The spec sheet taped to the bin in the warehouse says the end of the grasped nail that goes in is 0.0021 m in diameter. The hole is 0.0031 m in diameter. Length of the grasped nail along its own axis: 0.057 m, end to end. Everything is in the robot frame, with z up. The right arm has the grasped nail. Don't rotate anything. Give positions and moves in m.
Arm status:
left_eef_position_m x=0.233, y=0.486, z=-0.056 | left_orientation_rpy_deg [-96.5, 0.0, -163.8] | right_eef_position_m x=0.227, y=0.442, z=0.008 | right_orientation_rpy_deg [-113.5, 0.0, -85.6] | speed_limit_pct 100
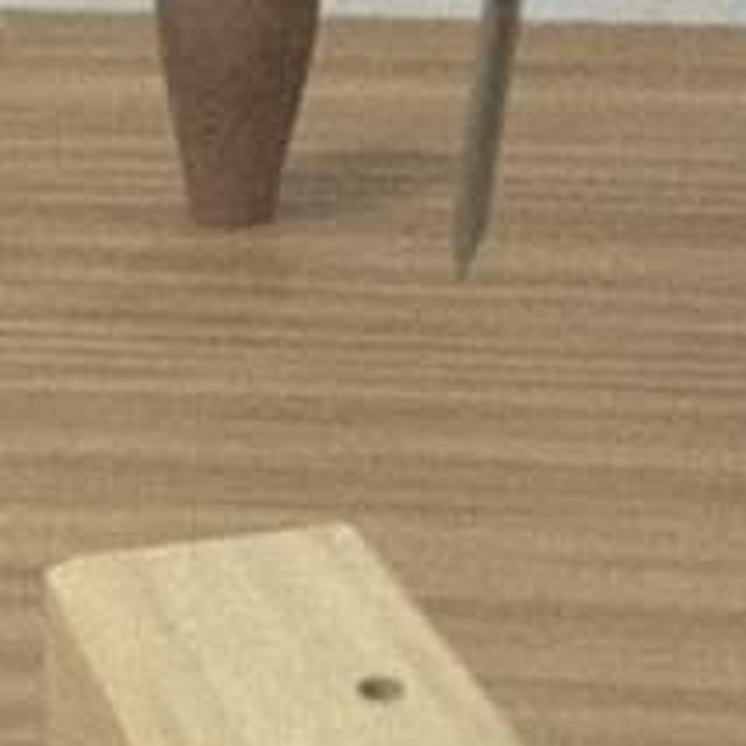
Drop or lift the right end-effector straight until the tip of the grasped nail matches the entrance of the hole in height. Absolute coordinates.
x=0.227, y=0.442, z=-0.018

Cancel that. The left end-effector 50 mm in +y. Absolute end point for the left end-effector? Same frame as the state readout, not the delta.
x=0.233, y=0.536, z=-0.056
